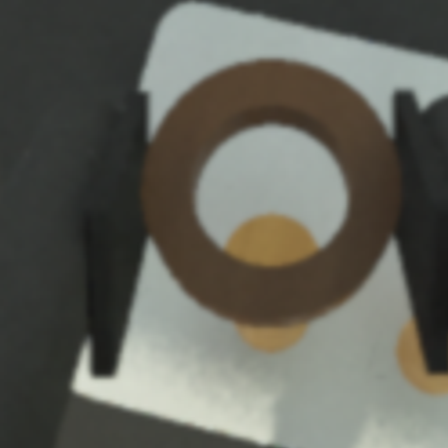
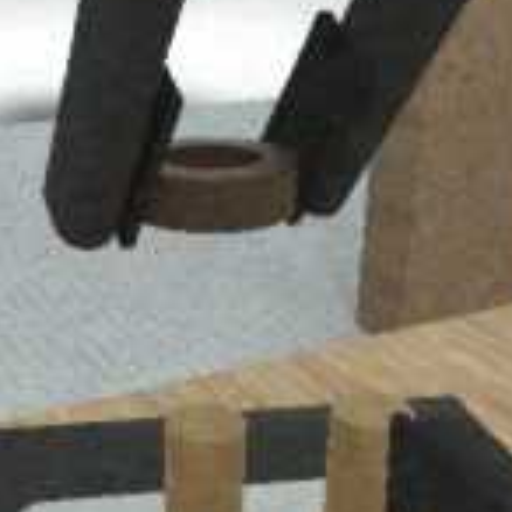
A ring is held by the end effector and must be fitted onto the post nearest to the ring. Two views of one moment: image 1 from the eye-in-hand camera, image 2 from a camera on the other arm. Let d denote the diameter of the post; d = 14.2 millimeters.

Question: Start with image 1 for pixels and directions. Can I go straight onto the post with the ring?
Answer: Yes. It's lined up and straight, so slide it straight on.
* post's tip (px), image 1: [271, 264]
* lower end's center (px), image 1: [271, 199]
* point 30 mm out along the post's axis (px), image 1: [271, 223]
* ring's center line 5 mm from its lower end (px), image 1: [271, 190]
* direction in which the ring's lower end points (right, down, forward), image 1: [-0.02, 0.41, 0.91]
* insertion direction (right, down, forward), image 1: [-0.02, 0.41, 0.91]
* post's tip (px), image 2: [206, 421]
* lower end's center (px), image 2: [208, 207]
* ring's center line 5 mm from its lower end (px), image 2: [209, 177]
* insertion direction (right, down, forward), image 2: [0.02, 0.93, 0.38]
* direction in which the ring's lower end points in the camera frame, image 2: [0.02, 0.92, 0.38]
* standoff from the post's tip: 39.2 mm
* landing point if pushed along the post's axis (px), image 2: [204, 419]
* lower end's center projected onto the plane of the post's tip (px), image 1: [271, 258]
